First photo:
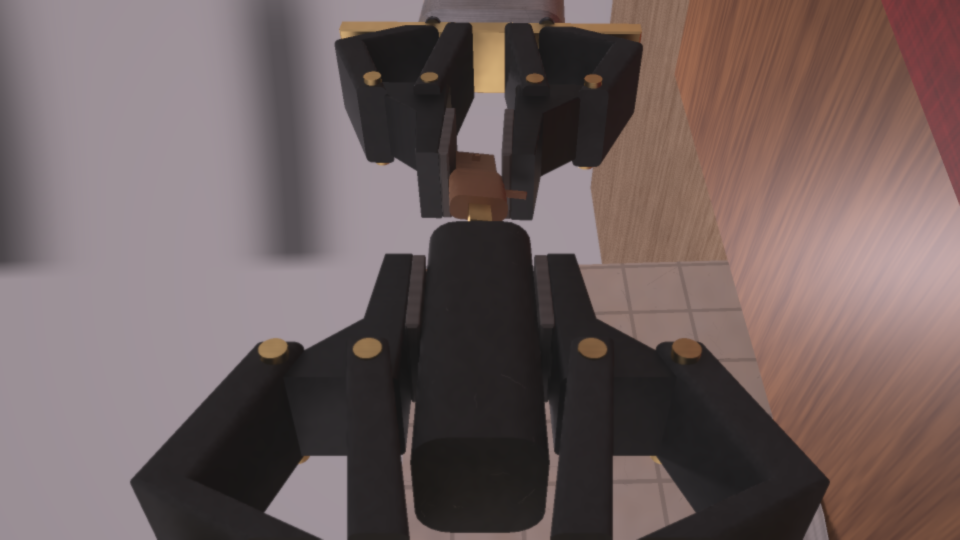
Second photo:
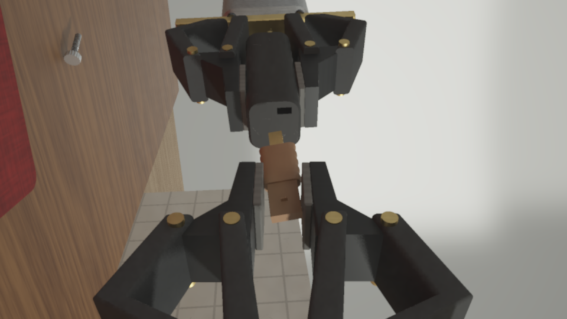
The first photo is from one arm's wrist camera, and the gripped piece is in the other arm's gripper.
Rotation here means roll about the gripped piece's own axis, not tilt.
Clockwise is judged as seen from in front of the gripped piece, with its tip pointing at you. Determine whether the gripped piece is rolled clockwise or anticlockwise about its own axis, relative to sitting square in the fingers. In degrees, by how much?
7° clockwise
